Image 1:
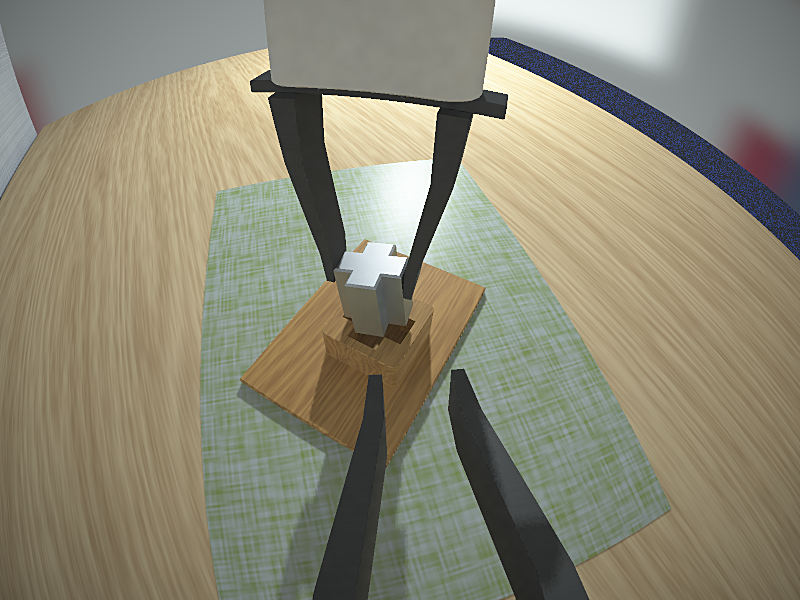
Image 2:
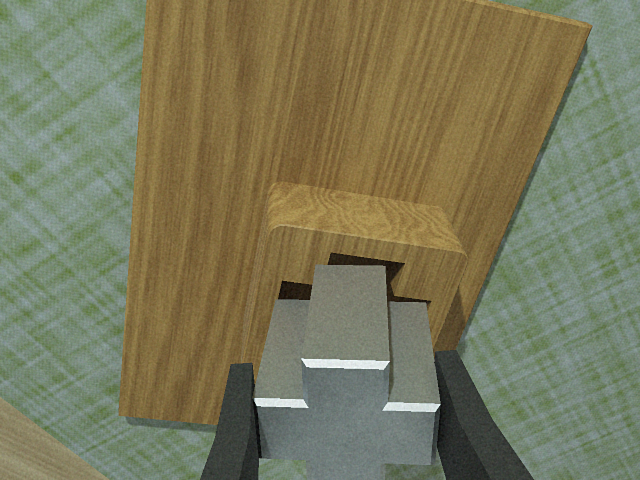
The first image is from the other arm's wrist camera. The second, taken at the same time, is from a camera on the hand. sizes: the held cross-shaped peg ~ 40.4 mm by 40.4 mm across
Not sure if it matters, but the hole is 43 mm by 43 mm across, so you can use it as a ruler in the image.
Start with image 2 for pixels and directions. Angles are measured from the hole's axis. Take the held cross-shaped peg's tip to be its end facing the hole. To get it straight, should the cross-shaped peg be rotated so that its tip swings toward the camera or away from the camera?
Toward the camera
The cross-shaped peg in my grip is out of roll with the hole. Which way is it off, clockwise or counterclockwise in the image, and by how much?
Counterclockwise, by 13°.
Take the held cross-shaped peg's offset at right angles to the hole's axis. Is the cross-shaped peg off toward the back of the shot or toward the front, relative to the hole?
Toward the front
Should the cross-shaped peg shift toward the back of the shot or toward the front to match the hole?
Toward the back
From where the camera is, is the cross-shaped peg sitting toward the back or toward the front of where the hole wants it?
front
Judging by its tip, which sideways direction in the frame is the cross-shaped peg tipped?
Right
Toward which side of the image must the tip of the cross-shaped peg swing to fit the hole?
Left
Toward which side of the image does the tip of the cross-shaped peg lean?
Right
